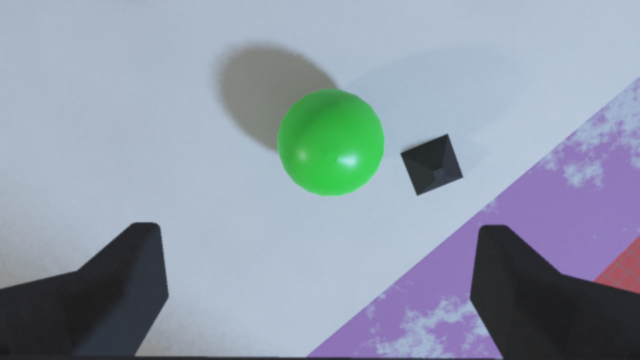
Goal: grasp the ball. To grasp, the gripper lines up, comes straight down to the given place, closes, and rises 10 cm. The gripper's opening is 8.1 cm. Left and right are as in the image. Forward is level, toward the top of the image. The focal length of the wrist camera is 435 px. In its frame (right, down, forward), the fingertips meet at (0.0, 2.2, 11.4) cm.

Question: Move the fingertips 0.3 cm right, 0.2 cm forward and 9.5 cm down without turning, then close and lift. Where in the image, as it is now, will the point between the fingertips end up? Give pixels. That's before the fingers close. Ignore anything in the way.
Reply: (327, 157)

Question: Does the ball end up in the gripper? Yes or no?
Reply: No

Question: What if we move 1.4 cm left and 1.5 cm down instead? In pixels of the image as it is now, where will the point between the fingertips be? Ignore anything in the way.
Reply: (272, 238)

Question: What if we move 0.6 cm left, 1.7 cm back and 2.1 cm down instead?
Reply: (300, 276)

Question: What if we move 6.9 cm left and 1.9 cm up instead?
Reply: (7, 307)
